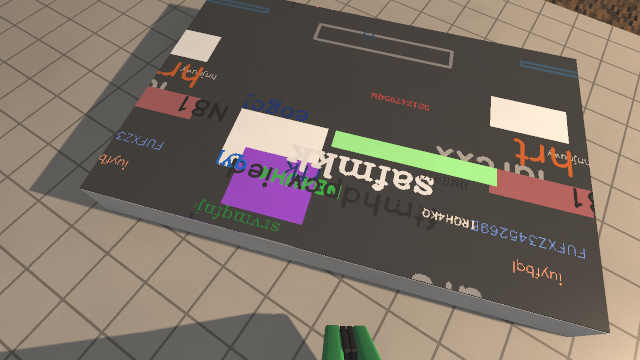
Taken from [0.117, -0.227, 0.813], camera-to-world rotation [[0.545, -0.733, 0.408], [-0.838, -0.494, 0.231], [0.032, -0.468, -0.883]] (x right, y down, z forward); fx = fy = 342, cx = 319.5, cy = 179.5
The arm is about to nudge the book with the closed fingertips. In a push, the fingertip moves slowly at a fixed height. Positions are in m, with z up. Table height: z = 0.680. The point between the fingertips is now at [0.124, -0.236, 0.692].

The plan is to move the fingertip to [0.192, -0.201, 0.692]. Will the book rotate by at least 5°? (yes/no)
no

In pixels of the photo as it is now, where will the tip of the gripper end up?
[356, 153]

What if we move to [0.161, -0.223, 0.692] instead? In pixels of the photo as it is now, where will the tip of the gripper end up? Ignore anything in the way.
[366, 242]

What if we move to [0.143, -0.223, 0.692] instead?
[341, 282]
